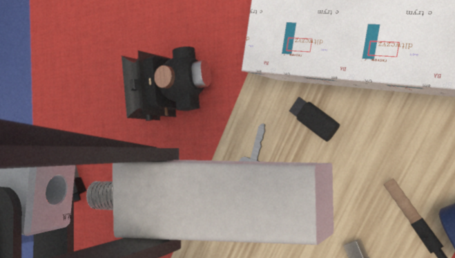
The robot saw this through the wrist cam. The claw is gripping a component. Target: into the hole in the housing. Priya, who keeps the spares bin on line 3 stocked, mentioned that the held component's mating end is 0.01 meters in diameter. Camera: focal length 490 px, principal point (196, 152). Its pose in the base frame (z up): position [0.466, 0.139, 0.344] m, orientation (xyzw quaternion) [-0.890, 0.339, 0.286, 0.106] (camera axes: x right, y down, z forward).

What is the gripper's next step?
Swing the component's back end 8° down in the image and 4° farther from the camera, pivoting on its leading end. Shift the component 0.10 cm down in the image and 0.47 cm closer to the camera. Then guide it straight in.
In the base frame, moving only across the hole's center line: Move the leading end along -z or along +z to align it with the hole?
+z
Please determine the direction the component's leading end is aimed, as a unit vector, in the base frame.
[-0.75, 0.64, 0.14]
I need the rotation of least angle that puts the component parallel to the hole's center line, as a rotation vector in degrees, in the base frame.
[1, 3, -8]
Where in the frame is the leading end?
(95, 195)
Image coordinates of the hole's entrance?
(56, 190)
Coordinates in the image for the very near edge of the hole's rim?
(47, 188)
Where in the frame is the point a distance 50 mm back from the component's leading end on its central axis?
(224, 198)
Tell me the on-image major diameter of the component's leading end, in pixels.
27 px
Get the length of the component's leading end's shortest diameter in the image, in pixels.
18 px
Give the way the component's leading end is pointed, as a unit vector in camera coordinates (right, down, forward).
[-0.89, 0.02, 0.47]
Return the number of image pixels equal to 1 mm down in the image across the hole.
2.9
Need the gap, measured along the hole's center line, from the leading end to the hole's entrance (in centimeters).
1.29 cm
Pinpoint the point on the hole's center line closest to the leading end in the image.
(86, 196)
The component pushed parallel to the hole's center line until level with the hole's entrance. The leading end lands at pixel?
(65, 189)
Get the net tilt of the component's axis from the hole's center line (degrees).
9°
